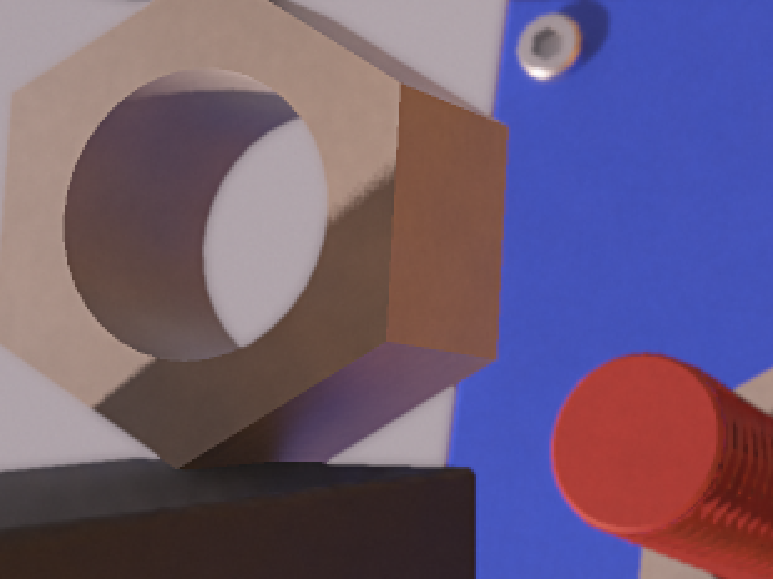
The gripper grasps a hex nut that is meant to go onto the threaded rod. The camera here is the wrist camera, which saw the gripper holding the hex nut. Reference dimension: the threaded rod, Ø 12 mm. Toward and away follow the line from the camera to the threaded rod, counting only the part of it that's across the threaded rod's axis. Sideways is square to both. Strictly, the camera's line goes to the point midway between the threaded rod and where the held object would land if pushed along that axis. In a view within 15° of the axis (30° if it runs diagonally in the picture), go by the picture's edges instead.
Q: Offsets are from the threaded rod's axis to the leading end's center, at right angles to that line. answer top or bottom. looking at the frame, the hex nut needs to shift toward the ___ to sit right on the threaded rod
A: bottom

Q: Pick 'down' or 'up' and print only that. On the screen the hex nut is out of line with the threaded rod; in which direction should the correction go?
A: down

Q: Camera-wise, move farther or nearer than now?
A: Nearer

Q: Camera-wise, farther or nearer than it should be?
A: Farther

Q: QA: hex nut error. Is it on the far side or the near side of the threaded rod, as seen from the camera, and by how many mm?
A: Far side, 4.2 mm

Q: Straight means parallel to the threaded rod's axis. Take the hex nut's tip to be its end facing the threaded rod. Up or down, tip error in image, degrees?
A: Up 8°

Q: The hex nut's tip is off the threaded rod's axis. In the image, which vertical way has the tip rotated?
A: Up
